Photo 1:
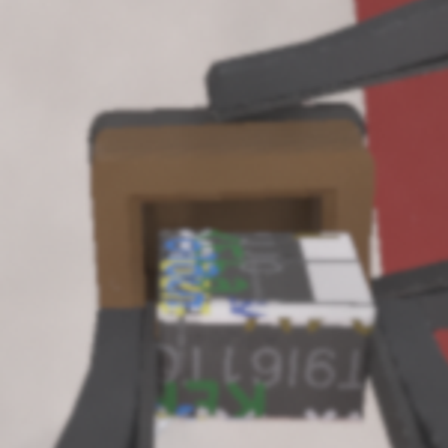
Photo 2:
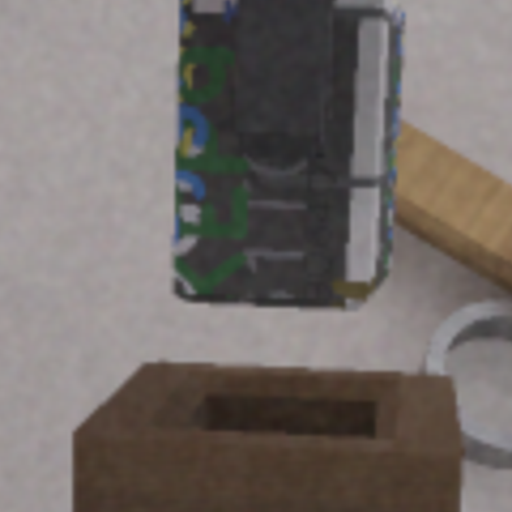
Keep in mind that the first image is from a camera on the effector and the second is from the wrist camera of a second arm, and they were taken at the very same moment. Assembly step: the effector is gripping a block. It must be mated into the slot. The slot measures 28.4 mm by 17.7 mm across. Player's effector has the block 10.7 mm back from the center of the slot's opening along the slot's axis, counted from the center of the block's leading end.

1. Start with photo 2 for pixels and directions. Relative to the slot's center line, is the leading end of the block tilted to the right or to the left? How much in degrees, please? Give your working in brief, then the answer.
Leading end at (289, 291)
10 mm back along its center line: (293, 181)
If it were straight, that would be at (293, 181)
The difference has a component of 0.0 px to the right
At about 11.0 px/mm, that's 0.0 / 11.0 = 0.0 mm
Its tail end leans asin(0.0 / 10) = 0° that way
Final answer: 0°

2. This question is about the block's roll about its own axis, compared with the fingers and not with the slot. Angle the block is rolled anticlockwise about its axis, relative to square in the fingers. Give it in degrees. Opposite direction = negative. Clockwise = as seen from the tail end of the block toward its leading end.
-3

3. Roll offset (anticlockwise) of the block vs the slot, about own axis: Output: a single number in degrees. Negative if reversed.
-3

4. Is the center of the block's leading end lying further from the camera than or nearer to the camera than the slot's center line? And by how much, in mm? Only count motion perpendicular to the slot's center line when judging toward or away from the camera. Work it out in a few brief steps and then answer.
Photo 2: leading end at (289, 291), slot at (283, 401)
Photo 1: leading end at (251, 282), slot at (232, 256)
Let g be the gap along the axis, d the offset away from photo 2's camera, and s the offset to the right in photo 2
s ≈ 0.2 mm
In photo 2 it looks 10.2 mm out along the axis: 0.99 g + 0.17 d = 10.2
In photo 1 it looks 2.2 mm across the axis (right is positive): -1.0 d + 0.02 s = 2.2
Solving: g = 10.7 mm, d = -2.2 mm
Final answer: 2.2 mm nearer
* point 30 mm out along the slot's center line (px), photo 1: (243, 345)
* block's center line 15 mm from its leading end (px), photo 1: (257, 328)
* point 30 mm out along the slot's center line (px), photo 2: (296, 76)
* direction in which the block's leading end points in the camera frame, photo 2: [-0.02, 0.97, 0.24]
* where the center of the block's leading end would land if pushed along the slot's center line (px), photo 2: (284, 405)
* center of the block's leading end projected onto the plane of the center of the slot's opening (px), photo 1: (246, 253)
